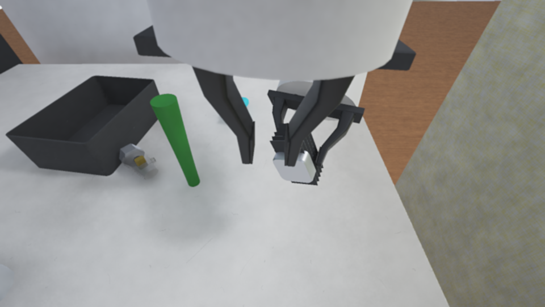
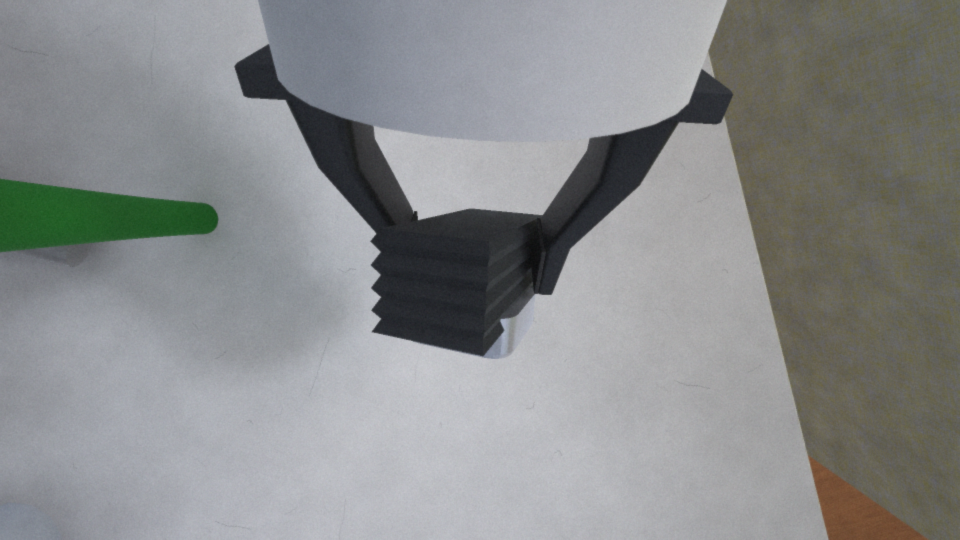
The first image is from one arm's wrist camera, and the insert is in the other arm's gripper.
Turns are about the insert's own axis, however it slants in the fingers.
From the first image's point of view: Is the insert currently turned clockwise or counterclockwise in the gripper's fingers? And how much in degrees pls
20° counterclockwise
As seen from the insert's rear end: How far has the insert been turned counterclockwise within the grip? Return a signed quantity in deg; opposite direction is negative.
-20
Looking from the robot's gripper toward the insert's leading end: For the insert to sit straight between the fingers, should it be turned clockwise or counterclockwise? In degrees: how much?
20° counterclockwise
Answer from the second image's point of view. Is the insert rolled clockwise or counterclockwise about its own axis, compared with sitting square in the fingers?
Clockwise
